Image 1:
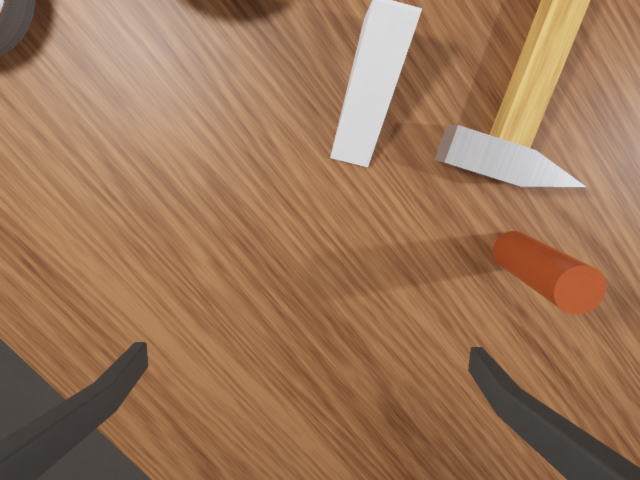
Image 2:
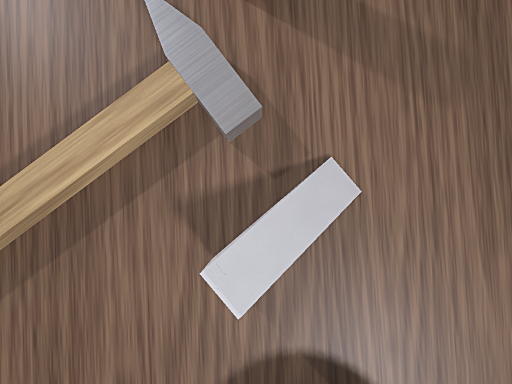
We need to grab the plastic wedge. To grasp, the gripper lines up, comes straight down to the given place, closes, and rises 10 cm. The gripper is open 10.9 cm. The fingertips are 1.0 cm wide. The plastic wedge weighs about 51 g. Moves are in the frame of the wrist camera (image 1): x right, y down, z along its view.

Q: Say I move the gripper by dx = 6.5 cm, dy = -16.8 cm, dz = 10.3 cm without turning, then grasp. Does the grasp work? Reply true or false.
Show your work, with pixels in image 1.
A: Open fingertips: (331, 13) and (520, 18)
Their height above the table: 2.1 cm
Way in: clear.
The fingers overlap it by 2.6 cm from their tips.
They meet a corner or a slope.
That's too steep for friction to hold.
Answer: false

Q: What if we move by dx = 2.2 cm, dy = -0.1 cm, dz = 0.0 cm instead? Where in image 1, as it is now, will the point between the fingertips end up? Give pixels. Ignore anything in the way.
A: (373, 354)

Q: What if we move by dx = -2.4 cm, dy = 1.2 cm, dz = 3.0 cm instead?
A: (251, 368)
